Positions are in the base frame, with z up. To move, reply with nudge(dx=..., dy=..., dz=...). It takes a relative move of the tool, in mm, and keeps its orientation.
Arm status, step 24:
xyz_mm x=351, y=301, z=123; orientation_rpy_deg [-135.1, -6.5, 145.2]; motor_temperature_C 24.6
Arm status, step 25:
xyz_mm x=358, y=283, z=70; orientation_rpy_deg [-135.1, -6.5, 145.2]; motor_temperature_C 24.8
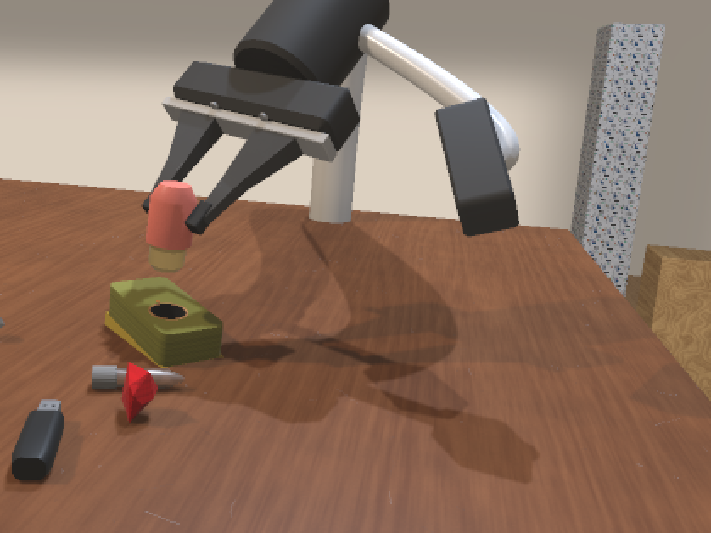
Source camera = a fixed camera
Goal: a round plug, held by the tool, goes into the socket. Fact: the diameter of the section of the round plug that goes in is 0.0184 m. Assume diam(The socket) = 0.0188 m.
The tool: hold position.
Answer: nudge(dx=0, dy=0, dz=0)

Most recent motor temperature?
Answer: 24.8 C
